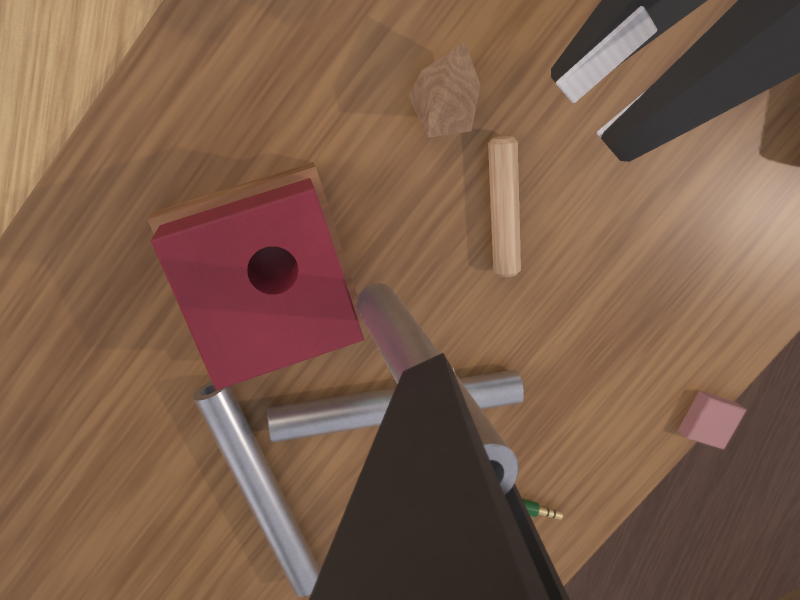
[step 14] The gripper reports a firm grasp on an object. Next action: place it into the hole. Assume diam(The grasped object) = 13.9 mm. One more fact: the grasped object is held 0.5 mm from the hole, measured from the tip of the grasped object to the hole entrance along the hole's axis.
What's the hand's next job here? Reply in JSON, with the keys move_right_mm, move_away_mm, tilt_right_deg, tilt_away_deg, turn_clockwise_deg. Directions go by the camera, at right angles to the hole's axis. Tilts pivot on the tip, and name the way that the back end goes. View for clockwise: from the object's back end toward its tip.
{"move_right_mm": -29.4, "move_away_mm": -20.7, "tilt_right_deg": -3, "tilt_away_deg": -1, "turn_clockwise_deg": 0}
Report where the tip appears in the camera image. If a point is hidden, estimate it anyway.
(377, 303)
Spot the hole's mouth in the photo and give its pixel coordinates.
(273, 270)
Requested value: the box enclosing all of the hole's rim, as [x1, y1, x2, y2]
[247, 246, 298, 294]
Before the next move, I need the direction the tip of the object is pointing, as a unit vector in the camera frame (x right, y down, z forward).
[-0.24, -0.33, 0.91]
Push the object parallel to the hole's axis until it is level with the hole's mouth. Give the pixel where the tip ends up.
(377, 302)
